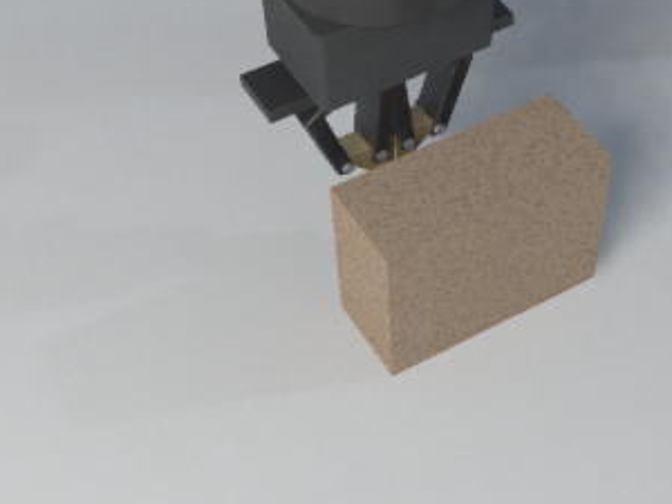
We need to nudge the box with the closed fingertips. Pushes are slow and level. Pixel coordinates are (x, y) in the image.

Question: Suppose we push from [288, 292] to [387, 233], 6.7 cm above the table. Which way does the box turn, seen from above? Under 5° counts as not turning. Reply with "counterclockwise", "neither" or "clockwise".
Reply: neither
